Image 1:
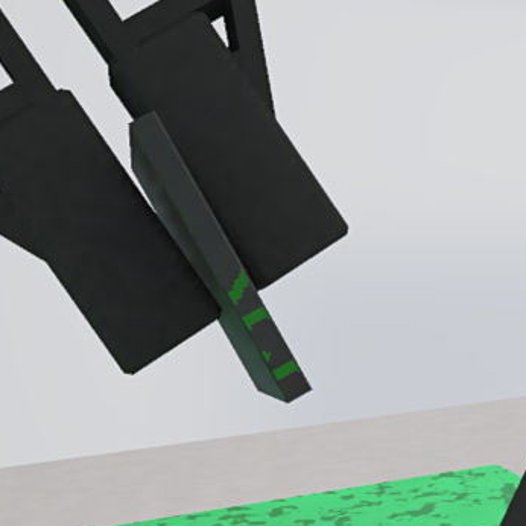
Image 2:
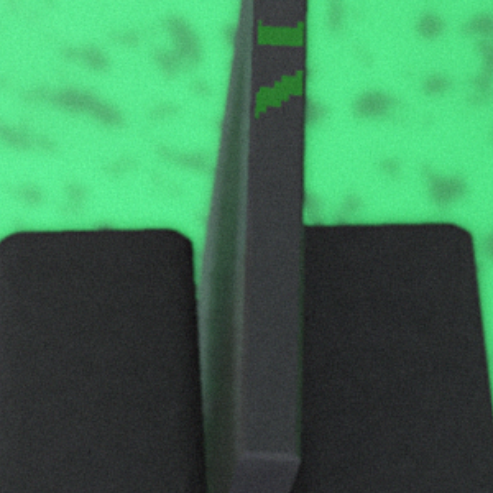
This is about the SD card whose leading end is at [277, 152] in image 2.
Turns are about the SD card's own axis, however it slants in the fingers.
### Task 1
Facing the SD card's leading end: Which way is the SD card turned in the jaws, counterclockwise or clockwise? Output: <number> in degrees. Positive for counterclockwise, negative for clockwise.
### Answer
-5
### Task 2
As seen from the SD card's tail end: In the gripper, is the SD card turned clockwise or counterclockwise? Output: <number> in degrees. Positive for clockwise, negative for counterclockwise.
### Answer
-5
